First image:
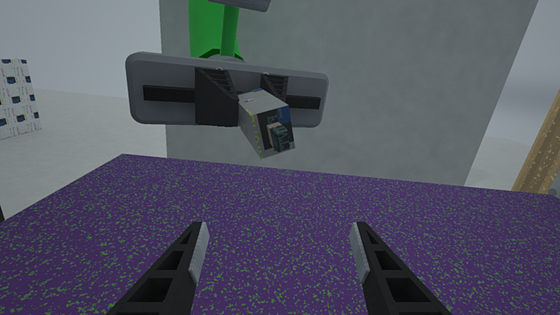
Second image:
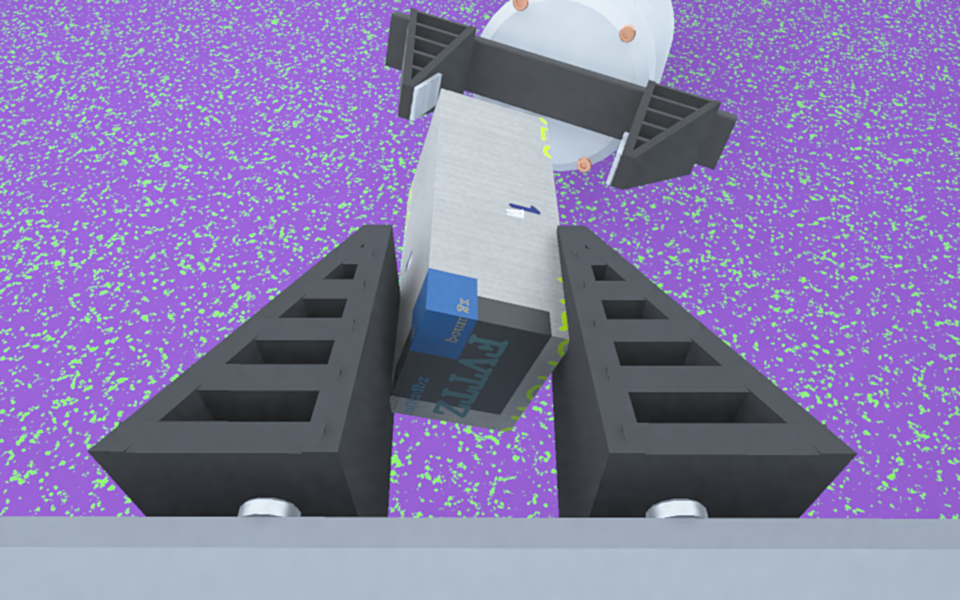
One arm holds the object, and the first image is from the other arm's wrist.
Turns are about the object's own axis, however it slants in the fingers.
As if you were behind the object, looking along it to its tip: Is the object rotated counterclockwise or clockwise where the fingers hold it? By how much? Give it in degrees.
clockwise, 18 deg

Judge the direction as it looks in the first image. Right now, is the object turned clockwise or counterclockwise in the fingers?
counterclockwise
